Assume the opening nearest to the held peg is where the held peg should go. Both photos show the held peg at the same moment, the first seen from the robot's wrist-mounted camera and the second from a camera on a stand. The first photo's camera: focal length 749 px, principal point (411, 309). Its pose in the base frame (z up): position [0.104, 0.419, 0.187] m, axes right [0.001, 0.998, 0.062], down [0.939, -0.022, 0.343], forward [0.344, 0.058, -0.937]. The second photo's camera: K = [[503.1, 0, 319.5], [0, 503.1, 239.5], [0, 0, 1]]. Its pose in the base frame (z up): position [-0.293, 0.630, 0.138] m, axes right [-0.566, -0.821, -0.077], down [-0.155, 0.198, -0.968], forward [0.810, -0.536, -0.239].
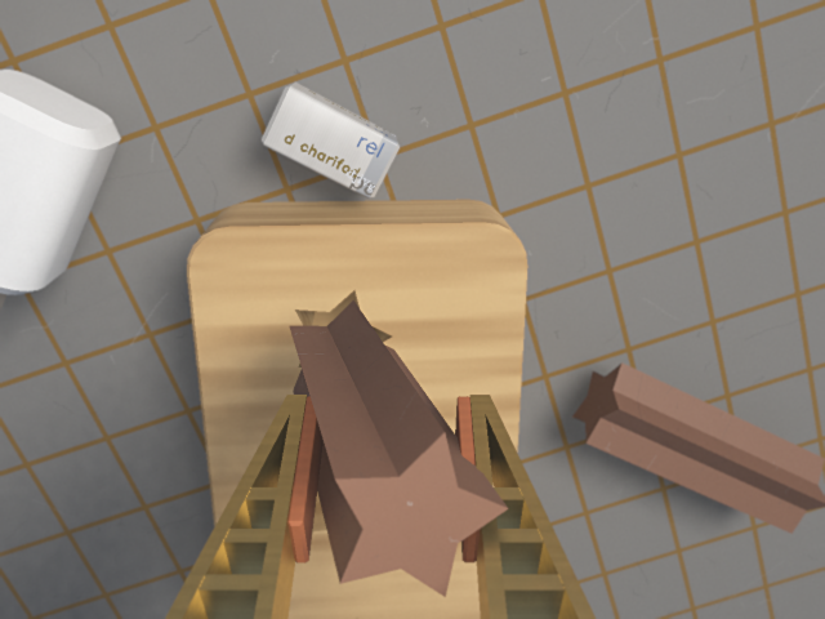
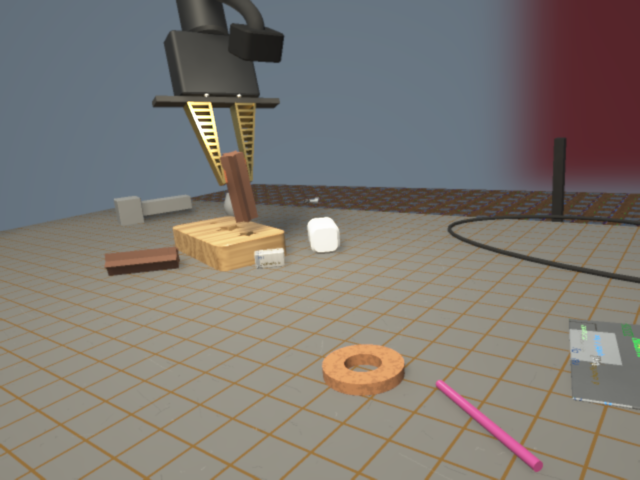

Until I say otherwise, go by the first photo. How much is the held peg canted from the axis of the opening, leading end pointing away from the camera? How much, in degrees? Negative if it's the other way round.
6
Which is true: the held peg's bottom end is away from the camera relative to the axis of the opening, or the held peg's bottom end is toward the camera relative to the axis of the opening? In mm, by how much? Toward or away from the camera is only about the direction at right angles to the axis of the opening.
2.9 mm toward
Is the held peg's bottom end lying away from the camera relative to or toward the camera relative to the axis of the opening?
toward
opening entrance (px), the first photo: (339, 337)
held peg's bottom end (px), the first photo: (337, 354)
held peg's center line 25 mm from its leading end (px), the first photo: (357, 396)
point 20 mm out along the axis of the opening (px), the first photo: (337, 374)
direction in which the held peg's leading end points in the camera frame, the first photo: [-0.23, -0.25, 0.94]
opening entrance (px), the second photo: (247, 233)
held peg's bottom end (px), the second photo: (246, 218)
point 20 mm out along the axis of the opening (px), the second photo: (245, 214)
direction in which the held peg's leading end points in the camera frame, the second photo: [0.16, 0.90, 0.40]
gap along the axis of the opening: 16.2 mm
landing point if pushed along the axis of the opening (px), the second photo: (248, 234)
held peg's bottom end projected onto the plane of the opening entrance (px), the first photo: (340, 326)
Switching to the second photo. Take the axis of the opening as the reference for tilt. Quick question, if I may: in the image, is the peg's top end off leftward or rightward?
It is off 7° leftward.
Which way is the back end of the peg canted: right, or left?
It's canted left.
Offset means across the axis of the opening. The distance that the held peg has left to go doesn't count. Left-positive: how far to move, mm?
1.1 mm
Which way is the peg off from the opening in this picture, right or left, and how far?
Right, 1.1 mm
